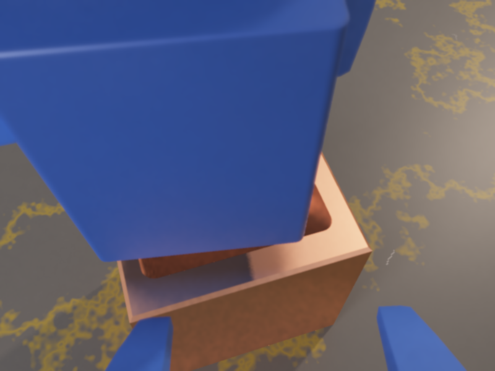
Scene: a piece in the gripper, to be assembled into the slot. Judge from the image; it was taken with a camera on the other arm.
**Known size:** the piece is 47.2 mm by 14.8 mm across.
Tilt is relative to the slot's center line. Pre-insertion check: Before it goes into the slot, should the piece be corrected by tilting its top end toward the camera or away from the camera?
Its top end should be tilted 4° away from the camera.
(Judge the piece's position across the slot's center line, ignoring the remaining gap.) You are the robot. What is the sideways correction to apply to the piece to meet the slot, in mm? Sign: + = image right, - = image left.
+8.0 mm
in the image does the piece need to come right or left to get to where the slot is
right
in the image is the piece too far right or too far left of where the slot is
too far left
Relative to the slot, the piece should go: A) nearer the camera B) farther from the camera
B
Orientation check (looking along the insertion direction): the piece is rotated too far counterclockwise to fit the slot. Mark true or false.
False
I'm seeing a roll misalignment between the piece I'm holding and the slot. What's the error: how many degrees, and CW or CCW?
12° CW
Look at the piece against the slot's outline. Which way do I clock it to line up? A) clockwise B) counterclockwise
B
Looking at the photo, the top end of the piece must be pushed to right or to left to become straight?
right
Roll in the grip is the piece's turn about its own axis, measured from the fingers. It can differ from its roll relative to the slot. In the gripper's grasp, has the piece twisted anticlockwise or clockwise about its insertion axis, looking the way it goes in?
Clockwise
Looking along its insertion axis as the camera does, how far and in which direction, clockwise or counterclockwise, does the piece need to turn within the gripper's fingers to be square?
It needs to turn 12° counterclockwise in the fingers.
